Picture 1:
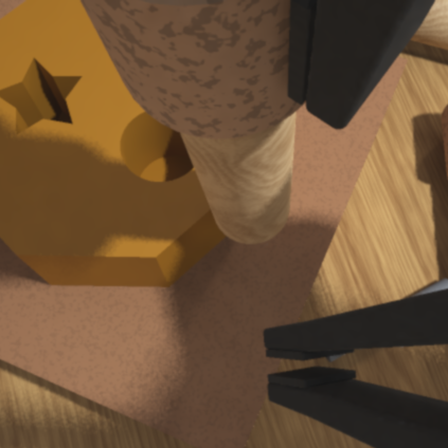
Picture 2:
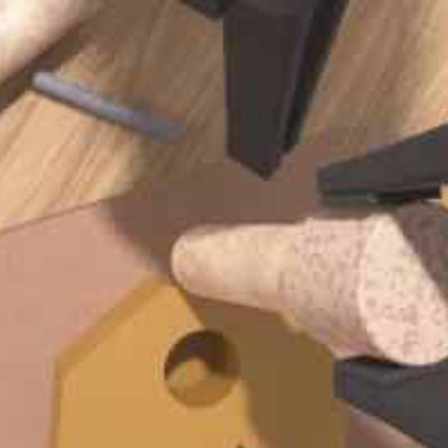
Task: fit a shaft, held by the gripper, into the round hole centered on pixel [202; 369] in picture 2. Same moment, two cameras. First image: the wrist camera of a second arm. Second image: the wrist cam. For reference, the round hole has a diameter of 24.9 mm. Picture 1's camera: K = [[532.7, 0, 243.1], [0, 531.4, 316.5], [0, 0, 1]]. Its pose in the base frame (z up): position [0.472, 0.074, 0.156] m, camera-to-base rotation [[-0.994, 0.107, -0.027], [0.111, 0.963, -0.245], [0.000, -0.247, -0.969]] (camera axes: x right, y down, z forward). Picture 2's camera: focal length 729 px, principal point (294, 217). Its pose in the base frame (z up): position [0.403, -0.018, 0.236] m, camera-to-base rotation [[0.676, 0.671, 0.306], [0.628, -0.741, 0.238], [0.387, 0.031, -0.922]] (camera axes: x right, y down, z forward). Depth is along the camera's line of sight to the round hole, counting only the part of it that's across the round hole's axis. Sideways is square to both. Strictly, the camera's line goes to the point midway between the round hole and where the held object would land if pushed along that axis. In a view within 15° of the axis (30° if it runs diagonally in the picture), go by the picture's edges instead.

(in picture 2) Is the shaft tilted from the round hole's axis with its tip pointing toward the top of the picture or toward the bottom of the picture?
down

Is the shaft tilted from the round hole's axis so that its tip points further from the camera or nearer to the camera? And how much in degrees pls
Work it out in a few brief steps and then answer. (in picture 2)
Tip at (204, 260)
50 mm back along its center line: (286, 268)
If it were straight, that would be at (260, 277)
The difference has a component of 19.3 px further from the camera
At about 3.78 px/mm, that's 19.3 / 3.78 = 5.1 mm
Its back end leans asin(5.1 / 50) = 6° that way, so its tip points nearer to the camera
So: 6° nearer

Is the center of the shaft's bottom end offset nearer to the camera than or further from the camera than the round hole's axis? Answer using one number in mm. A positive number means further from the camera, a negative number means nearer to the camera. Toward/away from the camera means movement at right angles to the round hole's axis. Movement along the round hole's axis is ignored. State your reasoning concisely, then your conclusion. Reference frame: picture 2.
Picture 2: tip at (204, 260), round hole at (202, 369)
Picture 1: tip at (251, 206), round hole at (161, 144)
Let g be the gap along the axis, d the offset away from picture 2's camera, and s the offset downward in picture 2
s ≈ -29.2 mm
In picture 2 it looks -20.5 mm out along the axis: 0.35 g + 0.92 d + 0.17 s = -20.5
In picture 1 it looks -21.5 mm out along the axis: 0.55 g - 0.03 d + 0.84 s = -21.5
Solving: g = 4.5 mm, d = -18.6 mm
So: -18.6

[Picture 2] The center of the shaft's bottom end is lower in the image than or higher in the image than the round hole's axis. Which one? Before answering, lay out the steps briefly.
Tip at (204, 260), round hole at (202, 369)
Gap along the axis ≈ 4.2 mm
Pushed straight in, it lands at (201, 259)
Its miss has a component of 94.7 px toward the top of the picture
Scale that way ≈ 3.25 px/mm
Offset = 94.7 / 3.25 = 29.1 mm
So: higher
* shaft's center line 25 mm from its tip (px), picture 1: (245, 172)
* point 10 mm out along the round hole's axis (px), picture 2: (211, 376)
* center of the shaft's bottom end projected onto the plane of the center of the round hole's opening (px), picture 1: (251, 213)
